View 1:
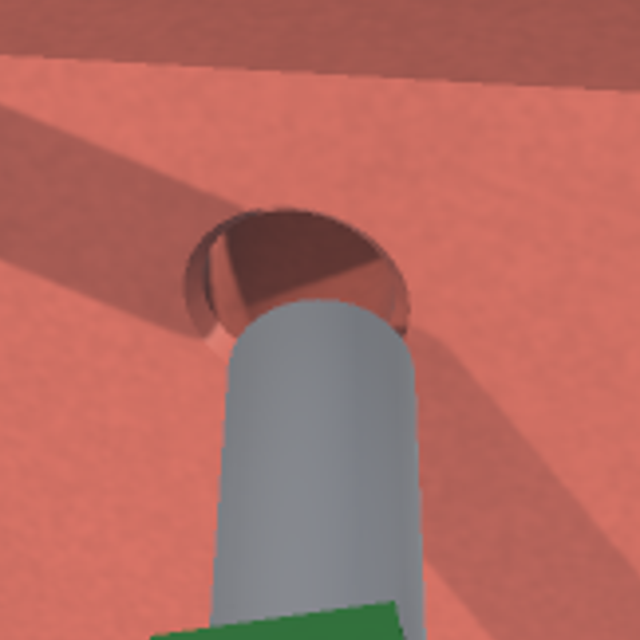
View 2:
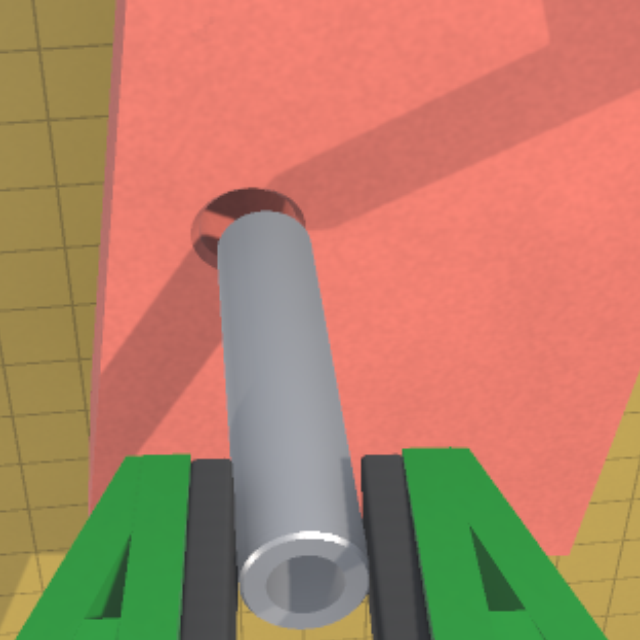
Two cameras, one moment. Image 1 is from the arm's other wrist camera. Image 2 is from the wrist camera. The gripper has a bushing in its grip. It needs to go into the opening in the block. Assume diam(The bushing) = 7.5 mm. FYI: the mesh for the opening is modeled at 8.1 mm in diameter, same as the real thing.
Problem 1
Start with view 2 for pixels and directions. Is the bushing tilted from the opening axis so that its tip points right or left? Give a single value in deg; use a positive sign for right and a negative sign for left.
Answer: +1
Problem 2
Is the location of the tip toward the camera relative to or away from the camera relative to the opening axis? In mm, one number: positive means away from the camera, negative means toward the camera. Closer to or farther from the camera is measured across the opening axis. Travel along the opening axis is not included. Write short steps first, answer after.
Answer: View 2: tip at (264, 251), opening at (248, 231)
View 1: tip at (320, 376), opening at (295, 299)
Let g be the gap along the axis, d the offset away from view 2's camera, and s the offset to the right in view 2
s ≈ 1.1 mm
In view 2 it looks 1.6 mm out along the axis: 0.7 g + 0.72 d - 0.01 s = 1.6
In view 1 it looks 1.7 mm across the axis (right is positive): -0.91 d + 0.41 s = 1.7
Solving: g = 3.7 mm, d = -1.4 mm
Answer: -1.4
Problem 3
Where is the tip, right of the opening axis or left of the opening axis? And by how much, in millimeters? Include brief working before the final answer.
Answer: Tip at (264, 251), opening at (248, 231)
Gap along the axis ≈ 3.7 mm
Pushed straight in, it lands at (259, 218)
Its miss has a component of 13.1 px right
Scale that way ≈ 12.28 px/mm
Offset = 13.1 / 12.28 = 1.1 mm
Answer: Right, 1.1 mm
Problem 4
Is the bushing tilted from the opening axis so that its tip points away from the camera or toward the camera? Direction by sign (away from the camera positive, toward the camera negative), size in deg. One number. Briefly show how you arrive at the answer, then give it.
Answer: If it were straight, the bushing would be seen about 45° from end-on
It's seen about 37° from end-on
Its rear end leans 45 - 37 = 8° toward the camera, so its tip points away from the camera
Answer: +8
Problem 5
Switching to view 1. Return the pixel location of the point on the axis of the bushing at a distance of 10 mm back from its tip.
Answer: (318, 550)
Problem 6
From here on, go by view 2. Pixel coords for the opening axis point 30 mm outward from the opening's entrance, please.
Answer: (294, 586)
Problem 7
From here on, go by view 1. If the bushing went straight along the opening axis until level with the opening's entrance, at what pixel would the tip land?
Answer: (333, 317)
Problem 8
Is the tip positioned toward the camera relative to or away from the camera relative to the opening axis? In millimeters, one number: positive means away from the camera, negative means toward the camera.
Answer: +0.4
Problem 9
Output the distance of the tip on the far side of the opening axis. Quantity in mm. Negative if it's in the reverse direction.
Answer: +0.4
